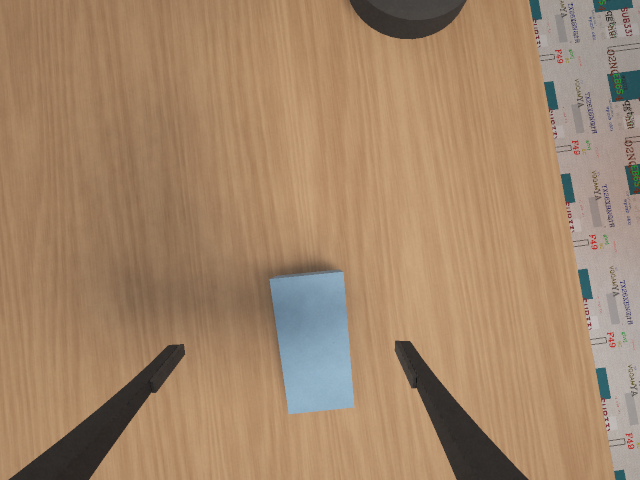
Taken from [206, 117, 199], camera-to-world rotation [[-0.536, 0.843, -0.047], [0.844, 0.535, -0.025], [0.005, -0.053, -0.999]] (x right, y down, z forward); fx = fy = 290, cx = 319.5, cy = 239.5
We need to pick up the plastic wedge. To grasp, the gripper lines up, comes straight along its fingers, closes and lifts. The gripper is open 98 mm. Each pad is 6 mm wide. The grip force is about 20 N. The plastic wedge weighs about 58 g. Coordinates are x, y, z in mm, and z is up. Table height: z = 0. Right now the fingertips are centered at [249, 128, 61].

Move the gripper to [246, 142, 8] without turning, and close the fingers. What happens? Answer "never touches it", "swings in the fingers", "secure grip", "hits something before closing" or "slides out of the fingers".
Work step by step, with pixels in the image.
Open fingertips: [242, 329] and [393, 326]
Their height above the table: 8 mm
Way in: clear.
The fingers overlap it by 11 mm from their tips.
Width at the pads: 43 mm
Once gripped, the pads press on it about 5° from head-on.
Weight: about 58 g
Center of mass: [312, 324]
The pads can hold that.
Answer: secure grip

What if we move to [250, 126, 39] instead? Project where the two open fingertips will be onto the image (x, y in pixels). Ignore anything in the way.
[199, 334] and [379, 331]

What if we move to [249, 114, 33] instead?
[186, 318] and [359, 315]

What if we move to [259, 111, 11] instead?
[190, 323] and [343, 320]
